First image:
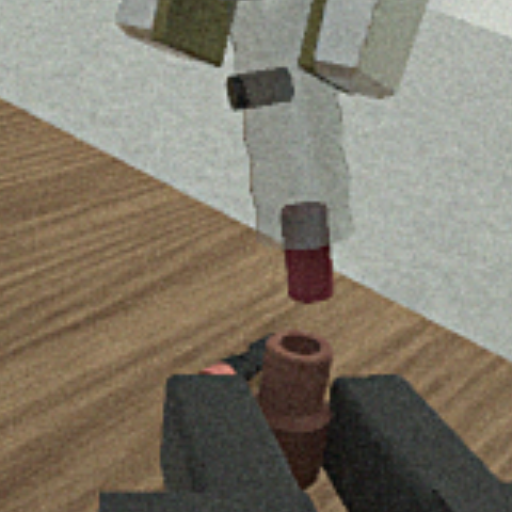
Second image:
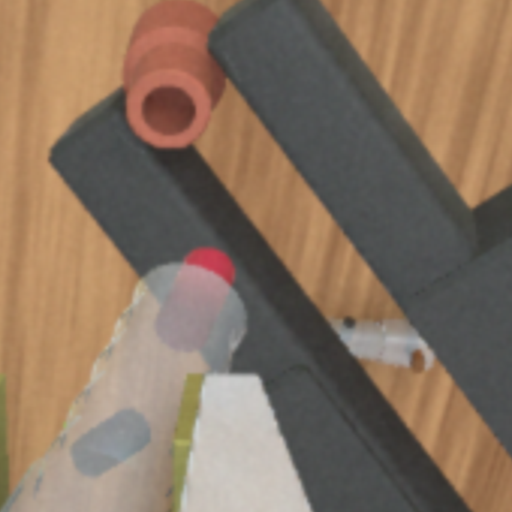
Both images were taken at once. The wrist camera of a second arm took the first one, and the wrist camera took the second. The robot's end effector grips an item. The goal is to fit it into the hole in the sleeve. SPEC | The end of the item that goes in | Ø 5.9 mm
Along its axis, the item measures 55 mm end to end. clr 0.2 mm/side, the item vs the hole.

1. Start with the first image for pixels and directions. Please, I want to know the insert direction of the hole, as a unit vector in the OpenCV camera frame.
[-0.08, 0.96, 0.28]
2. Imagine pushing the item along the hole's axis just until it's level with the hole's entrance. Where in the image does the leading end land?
(294, 391)
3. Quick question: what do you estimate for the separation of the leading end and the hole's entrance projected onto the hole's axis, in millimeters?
14.4 mm
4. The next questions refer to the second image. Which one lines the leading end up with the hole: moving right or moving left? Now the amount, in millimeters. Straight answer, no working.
left, 6.9 mm
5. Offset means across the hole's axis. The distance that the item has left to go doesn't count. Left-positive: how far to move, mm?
6.9 mm
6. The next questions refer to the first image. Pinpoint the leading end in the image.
(311, 294)
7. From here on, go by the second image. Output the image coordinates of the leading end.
(209, 268)
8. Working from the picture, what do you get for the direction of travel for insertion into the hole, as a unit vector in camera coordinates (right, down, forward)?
[0.04, -0.43, 0.90]
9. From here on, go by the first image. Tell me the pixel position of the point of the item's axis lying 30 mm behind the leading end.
(285, 61)
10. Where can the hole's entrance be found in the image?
(300, 344)
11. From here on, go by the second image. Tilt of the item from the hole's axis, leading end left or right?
right
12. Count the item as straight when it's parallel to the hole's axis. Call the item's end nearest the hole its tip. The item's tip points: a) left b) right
b
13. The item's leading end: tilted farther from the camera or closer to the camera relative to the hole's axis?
closer
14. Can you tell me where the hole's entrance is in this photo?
(168, 110)
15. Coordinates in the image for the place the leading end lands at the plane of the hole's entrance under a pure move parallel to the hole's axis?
(214, 210)
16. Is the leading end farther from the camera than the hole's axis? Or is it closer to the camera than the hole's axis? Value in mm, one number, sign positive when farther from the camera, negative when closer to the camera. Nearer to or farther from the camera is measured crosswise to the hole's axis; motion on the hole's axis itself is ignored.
12.5
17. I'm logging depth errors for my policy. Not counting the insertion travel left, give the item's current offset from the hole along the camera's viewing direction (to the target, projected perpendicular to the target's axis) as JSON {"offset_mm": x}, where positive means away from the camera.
{"offset_mm": 12.5}
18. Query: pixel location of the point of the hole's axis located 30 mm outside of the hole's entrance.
(148, 229)
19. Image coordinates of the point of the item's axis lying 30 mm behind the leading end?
(125, 446)
